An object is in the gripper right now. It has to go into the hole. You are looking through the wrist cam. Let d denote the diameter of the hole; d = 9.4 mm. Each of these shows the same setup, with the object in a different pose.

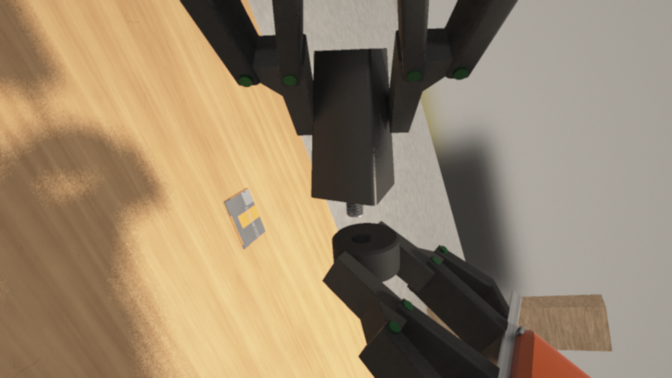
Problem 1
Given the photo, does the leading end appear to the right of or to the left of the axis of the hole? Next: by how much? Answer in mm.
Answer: 3 mm left
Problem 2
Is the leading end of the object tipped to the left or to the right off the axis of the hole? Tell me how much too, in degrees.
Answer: 2.1° left
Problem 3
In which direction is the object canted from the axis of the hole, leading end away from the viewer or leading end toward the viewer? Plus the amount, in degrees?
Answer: 1.4° away
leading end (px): [354, 214]
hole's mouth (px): [361, 238]
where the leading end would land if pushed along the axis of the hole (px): [356, 237]
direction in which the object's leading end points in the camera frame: [0.04, 0.93, 0.35]

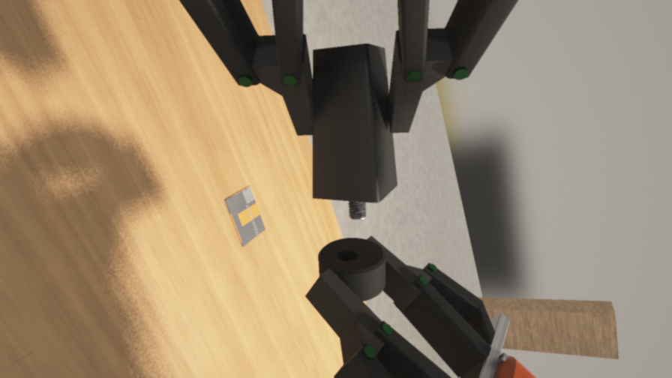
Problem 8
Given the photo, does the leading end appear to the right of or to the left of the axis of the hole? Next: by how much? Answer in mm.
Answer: 5 mm right
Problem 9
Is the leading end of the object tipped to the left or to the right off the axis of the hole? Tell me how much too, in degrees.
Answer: 1.5° right
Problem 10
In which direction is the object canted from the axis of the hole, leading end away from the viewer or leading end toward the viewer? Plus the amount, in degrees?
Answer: 5.8° toward
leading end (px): [357, 217]
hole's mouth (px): [347, 254]
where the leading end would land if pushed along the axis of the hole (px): [358, 254]
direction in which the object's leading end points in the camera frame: [0.06, 0.96, 0.26]

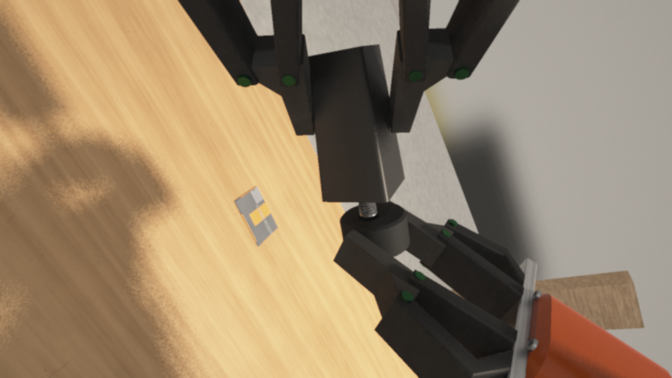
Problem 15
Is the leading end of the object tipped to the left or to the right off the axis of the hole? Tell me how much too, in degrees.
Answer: 0.0°
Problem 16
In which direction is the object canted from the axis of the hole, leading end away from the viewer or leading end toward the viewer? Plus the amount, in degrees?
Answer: 0.0°
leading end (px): [368, 213]
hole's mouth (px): [368, 216]
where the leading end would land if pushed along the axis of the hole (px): [369, 219]
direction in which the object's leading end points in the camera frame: [0.16, 0.93, 0.33]

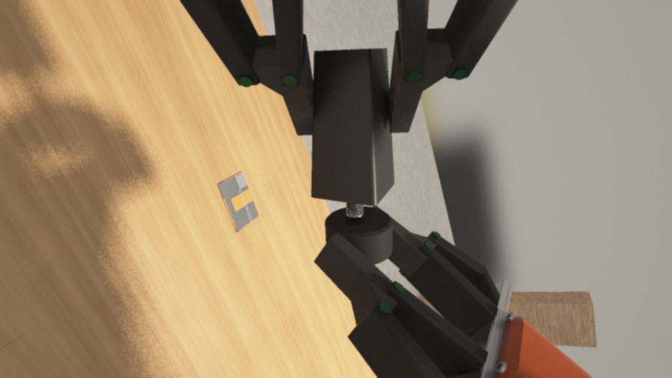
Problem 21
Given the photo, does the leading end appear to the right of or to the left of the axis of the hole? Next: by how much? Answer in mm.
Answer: 0 mm
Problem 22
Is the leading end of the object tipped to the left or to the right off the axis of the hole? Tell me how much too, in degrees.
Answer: 0.0°
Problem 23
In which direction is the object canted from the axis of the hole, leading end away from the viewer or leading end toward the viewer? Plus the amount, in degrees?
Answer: 0.0°
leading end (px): [354, 214]
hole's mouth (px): [354, 220]
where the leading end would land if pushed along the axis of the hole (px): [354, 220]
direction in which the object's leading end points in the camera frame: [0.04, 0.93, 0.35]

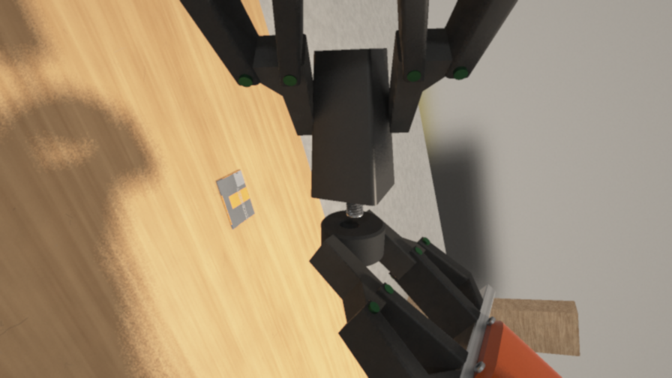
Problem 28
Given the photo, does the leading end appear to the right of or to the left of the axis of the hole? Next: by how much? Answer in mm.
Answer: 2 mm right
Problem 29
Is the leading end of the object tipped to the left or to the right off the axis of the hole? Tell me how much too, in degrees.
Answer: 2.7° right
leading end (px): [354, 214]
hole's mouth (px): [349, 223]
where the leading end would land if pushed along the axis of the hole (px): [354, 231]
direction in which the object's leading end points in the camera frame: [0.04, 0.93, 0.35]

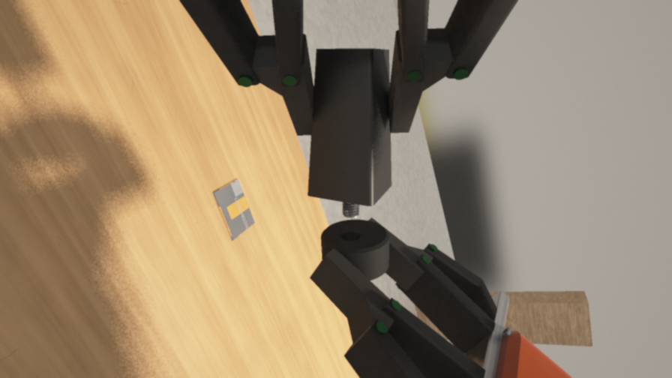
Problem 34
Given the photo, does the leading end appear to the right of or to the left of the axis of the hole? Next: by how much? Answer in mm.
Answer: 0 mm
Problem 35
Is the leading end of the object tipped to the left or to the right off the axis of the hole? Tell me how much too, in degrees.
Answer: 2.2° left
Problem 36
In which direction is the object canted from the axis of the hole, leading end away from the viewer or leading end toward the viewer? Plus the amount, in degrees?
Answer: 1.0° toward
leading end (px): [350, 214]
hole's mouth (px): [351, 235]
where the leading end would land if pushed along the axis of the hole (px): [351, 232]
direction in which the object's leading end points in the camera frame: [0.00, 0.94, 0.34]

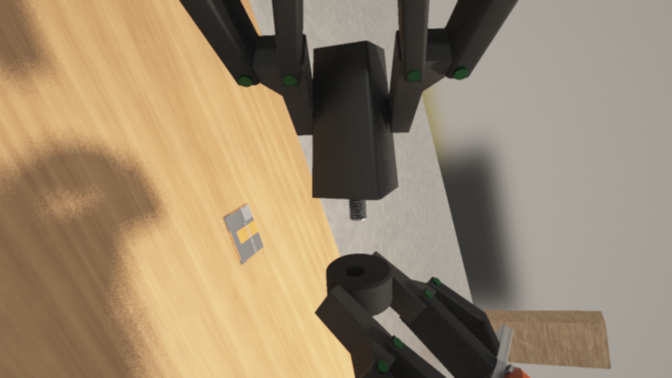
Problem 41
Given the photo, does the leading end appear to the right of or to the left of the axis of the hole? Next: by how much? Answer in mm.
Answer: 2 mm right
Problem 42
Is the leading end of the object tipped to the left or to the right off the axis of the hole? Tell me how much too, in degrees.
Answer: 1.4° right
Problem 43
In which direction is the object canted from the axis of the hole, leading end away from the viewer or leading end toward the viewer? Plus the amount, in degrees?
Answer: 7.8° toward
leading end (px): [358, 218]
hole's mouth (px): [355, 270]
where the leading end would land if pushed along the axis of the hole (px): [359, 274]
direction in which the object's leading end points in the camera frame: [0.06, 0.98, 0.18]

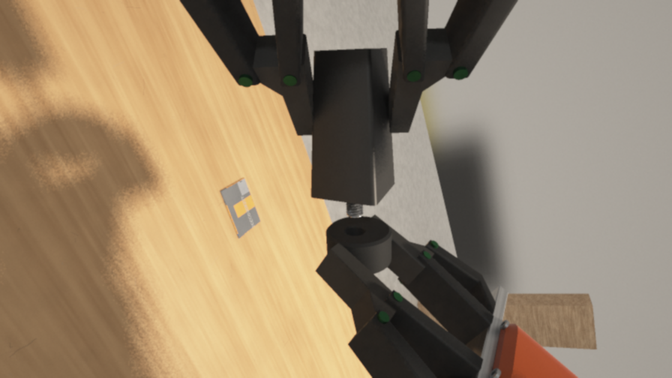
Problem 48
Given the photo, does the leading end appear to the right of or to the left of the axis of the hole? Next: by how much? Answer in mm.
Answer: 0 mm
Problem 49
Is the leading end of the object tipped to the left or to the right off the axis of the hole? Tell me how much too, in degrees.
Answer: 0.0°
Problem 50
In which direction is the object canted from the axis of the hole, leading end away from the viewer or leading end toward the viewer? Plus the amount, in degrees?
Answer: 0.0°
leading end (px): [354, 214]
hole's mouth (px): [355, 230]
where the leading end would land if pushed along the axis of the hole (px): [355, 234]
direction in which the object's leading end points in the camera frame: [0.04, 0.94, 0.35]
